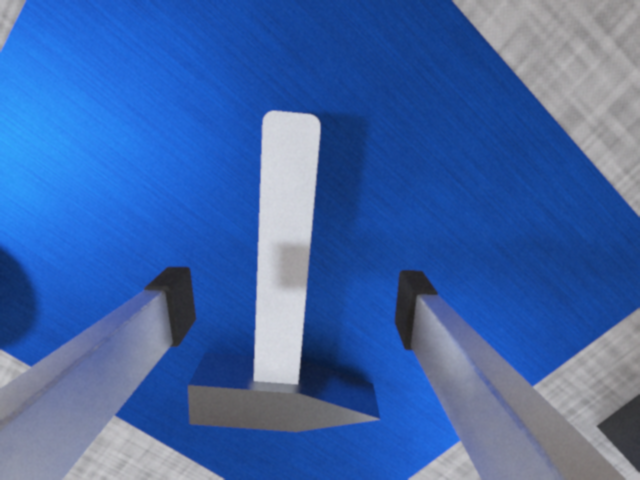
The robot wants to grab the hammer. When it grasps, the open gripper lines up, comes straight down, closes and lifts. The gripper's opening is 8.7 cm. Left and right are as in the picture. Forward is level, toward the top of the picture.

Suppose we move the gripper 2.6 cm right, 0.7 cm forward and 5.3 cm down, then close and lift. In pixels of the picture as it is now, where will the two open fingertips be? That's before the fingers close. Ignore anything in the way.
(270, 240) and (422, 242)

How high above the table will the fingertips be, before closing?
0.5 cm

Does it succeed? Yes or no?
No
